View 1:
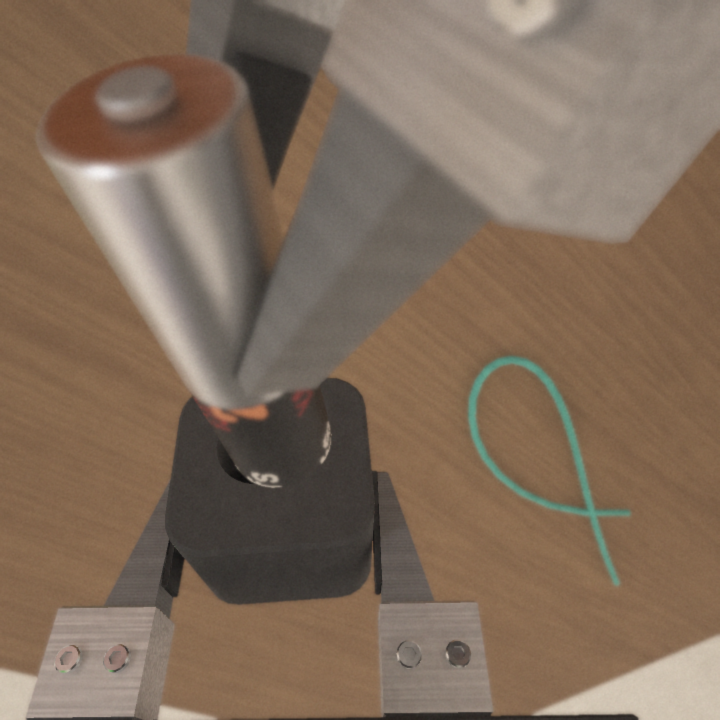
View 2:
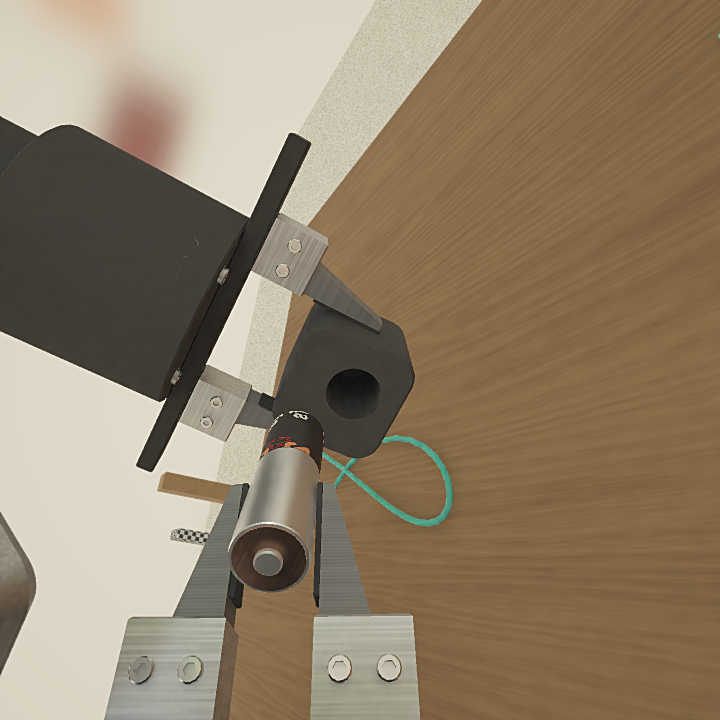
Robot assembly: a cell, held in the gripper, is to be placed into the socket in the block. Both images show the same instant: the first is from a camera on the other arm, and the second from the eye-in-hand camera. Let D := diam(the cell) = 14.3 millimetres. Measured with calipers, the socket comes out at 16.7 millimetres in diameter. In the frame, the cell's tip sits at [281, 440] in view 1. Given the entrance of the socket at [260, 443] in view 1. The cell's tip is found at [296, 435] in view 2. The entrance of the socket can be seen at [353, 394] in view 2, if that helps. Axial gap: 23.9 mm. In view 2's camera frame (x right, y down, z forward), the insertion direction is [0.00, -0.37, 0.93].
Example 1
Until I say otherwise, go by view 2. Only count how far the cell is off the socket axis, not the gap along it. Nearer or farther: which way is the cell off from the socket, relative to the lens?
Farther

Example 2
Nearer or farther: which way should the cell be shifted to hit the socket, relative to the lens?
Nearer

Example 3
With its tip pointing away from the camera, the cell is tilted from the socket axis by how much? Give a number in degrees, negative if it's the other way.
5

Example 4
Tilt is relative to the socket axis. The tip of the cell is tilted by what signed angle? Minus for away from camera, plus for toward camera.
-5°
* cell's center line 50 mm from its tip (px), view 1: [140, 103]
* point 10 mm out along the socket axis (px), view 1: [252, 416]
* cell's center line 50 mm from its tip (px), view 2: [268, 559]
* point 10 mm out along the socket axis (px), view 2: [353, 409]
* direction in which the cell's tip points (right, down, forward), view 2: [0.00, -0.29, 0.96]
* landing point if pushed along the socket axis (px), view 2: [304, 396]
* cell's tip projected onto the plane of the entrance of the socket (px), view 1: [297, 506]
